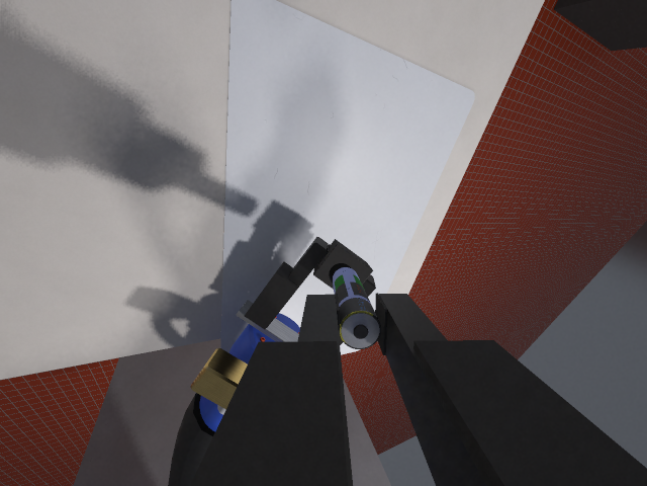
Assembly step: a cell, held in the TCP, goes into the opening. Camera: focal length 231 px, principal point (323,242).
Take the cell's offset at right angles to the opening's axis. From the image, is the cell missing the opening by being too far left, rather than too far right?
No
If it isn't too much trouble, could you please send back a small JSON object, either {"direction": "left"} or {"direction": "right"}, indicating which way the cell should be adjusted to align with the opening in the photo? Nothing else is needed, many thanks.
{"direction": "left"}
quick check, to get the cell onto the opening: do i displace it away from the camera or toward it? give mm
away from the camera, 2.6 mm
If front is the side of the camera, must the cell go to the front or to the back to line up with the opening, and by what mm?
To the back, 2.6 mm.
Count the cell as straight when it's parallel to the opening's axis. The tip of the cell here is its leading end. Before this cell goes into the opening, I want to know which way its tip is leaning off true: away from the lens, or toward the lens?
Toward the lens
